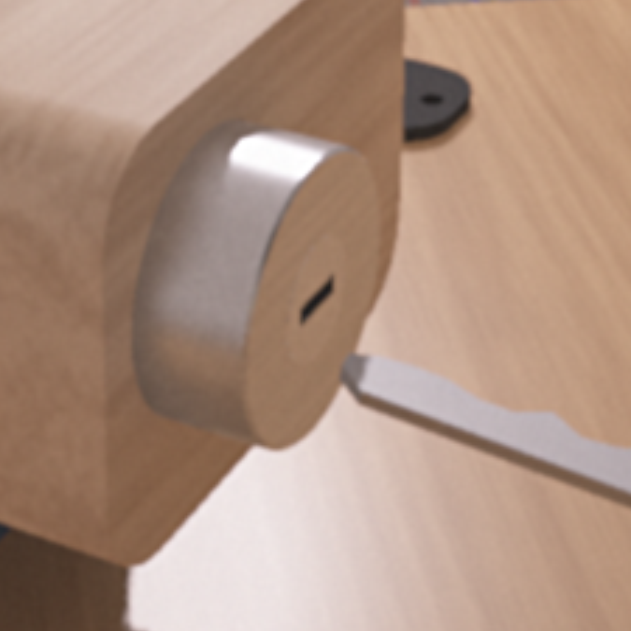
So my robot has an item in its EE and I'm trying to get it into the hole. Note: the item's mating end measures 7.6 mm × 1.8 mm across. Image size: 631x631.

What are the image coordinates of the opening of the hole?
x=316, y=299
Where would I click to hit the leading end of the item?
x=344, y=365
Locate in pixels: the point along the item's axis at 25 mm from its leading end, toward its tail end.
x=590, y=458
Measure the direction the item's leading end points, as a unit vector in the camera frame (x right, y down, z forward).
[-0.89, -0.28, 0.35]
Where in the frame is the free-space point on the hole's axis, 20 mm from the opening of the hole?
x=500, y=352
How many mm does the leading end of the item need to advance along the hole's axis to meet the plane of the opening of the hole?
7.3 mm
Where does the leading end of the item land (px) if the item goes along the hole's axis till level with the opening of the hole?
x=277, y=346
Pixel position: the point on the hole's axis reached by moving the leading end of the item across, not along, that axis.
x=382, y=318
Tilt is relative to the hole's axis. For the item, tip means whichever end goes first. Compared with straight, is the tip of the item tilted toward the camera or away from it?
The tip is tilted 10° toward the camera.
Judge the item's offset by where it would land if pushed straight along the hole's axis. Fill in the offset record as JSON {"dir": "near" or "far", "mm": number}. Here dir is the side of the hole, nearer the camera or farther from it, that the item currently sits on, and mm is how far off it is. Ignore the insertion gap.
{"dir": "near", "mm": 7.1}
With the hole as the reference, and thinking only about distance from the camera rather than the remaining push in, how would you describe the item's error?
Closer to the camera than the target
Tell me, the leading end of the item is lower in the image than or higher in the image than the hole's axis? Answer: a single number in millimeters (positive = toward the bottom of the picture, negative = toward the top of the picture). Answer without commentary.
5.5
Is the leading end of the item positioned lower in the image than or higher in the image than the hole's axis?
Lower
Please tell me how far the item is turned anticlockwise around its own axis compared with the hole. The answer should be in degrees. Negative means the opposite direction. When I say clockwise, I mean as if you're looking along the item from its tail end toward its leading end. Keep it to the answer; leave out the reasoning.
1
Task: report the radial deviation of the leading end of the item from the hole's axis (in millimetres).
9.0 mm
